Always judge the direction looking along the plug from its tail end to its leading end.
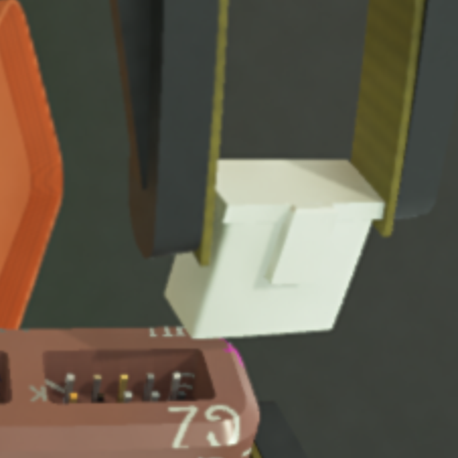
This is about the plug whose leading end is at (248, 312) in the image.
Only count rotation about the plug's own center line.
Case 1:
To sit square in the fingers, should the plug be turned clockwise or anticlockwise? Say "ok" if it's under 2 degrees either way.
Clockwise
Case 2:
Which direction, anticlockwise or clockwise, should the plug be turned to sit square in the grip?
Clockwise
